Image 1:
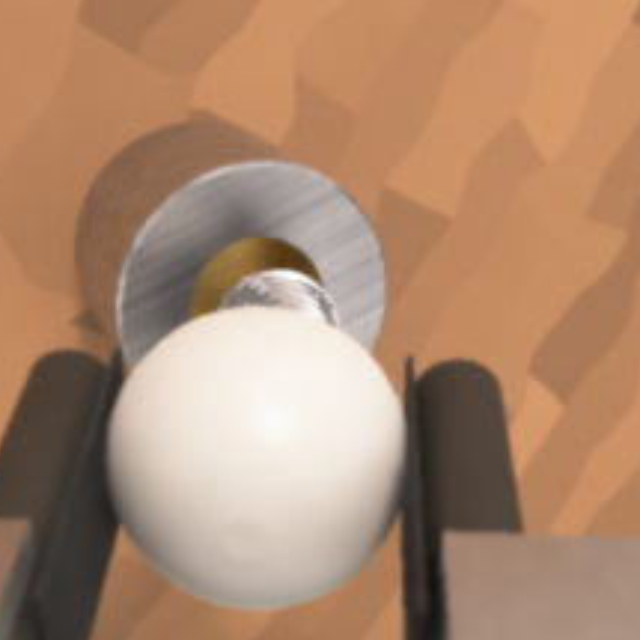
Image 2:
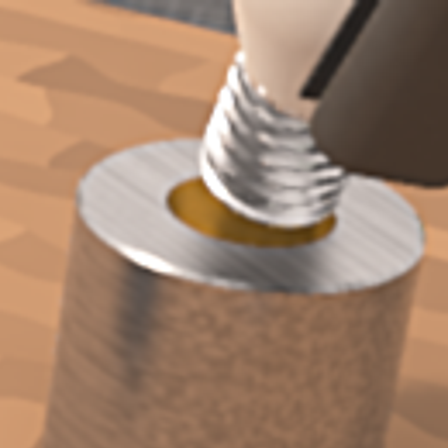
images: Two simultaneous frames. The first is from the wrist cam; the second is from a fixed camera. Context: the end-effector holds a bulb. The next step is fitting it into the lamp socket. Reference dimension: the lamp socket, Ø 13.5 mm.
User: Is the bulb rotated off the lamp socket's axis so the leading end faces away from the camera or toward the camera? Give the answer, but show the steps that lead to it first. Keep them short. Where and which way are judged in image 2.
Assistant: If it were straight, the bulb would be seen about 67° from end-on
It's seen about 48° from end-on
Its back end leans 67 - 48 = 19° toward the camera, so its leading end points away from the camera
Answer: Away

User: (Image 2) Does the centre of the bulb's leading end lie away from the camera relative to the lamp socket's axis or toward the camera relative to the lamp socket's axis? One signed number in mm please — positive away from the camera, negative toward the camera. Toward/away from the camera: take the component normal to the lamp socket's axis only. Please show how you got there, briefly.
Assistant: Image 2: leading end at x=269, y=174, lamp socket at x=251, y=210
Image 1: leading end at x=279, y=326, lamp socket at x=258, y=305
Let g be the gap along the axis, d the offset away from image 2's camera, and s the offset to the right in image 2
s ≈ 0.9 mm
In image 2 it looks 2.9 mm out along the axis: 0.91 g + 0.41 d = 2.9
In image 1 it looks 2.8 mm out along the axis: 0.42 g + 0.79 d + 0.44 s = 2.8
Solving: g = 2.4 mm, d = 1.8 mm
Answer: 1.8

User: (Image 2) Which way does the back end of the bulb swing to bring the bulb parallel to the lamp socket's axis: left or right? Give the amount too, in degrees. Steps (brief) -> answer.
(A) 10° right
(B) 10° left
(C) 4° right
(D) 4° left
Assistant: Leading end at x=269, y=174
10 mm back along its center line: x=310, y=83
If it were straight, that would be at x=290, y=54
The difference has a component of 24.1 px right
At about 13.2 px/mm, that's 24.1 / 13.2 = 1.8 mm
Its back end leans asin(1.8 / 10) = 10° that way, so its leading end points left
Answer: B
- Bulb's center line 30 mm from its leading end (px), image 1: x=254, y=483
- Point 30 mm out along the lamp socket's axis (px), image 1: x=378, y=421
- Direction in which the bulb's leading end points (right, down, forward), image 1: [0.04, -0.48, 0.88]
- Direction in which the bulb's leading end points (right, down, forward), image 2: [-0.19, 0.55, 0.82]
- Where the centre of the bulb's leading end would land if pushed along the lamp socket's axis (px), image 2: x=264, y=203
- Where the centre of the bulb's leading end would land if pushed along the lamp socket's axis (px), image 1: x=271, y=318

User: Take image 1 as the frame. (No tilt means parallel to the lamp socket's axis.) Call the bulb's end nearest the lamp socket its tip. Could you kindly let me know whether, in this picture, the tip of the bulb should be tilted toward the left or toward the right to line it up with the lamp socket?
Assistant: The tip should be tilted toward the left.

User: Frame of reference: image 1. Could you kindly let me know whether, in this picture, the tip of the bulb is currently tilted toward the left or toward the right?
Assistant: The tip is tilted toward the right.
